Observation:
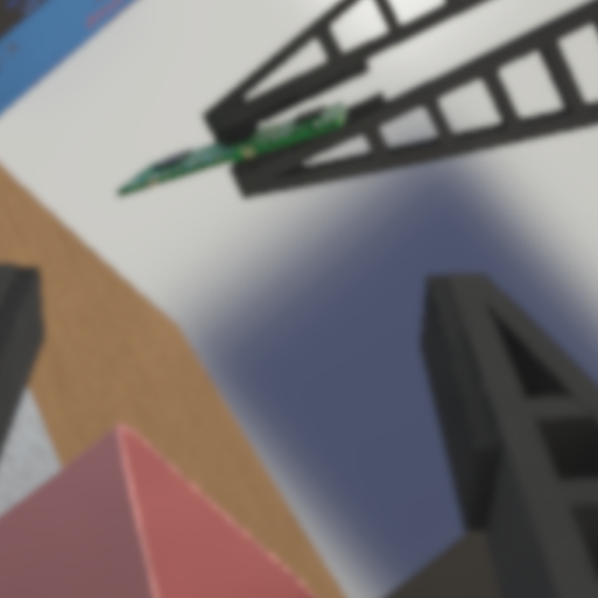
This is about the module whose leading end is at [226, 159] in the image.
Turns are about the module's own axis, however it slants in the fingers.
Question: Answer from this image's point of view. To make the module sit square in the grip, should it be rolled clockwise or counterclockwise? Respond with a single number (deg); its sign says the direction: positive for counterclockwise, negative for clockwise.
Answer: 7
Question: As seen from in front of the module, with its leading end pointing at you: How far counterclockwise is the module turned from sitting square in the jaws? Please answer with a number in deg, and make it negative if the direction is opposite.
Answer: -7
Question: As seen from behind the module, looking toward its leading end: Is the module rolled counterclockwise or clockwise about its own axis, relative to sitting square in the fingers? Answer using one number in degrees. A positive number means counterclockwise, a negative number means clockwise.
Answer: 7
